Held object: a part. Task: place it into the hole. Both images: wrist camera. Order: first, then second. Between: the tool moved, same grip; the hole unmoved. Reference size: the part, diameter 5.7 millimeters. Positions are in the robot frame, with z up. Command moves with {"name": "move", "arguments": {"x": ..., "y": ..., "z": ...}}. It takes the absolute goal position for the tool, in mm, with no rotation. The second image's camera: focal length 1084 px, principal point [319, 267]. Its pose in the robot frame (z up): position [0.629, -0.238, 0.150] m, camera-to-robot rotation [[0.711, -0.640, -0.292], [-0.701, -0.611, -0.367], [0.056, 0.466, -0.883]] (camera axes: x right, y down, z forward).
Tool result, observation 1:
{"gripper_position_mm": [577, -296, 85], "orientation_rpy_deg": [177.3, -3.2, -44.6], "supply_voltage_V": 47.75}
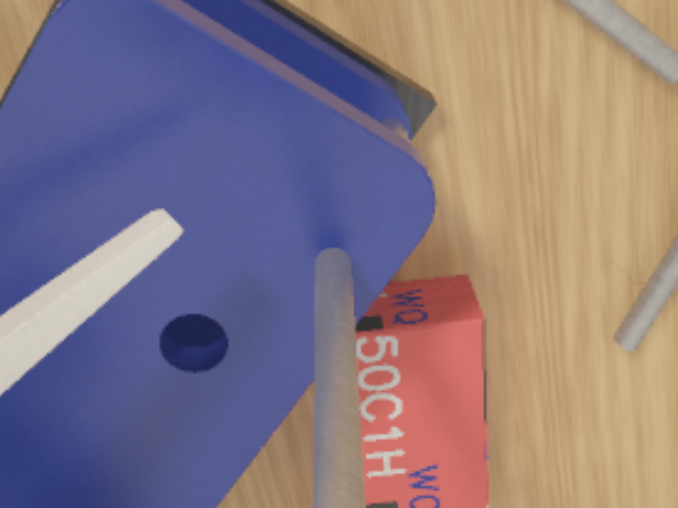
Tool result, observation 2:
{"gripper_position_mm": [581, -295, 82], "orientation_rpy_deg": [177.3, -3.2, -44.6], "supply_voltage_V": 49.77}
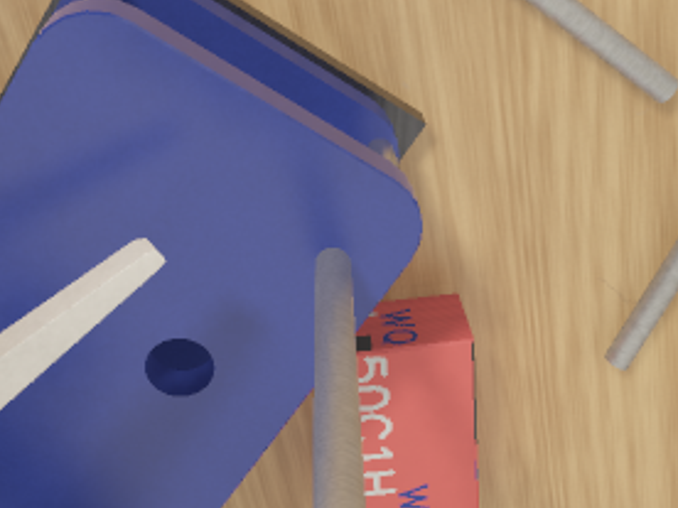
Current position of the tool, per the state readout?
[581, -295, 82]
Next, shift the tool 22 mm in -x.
{"name": "move", "arguments": {"x": 559, "y": -295, "z": 82}}
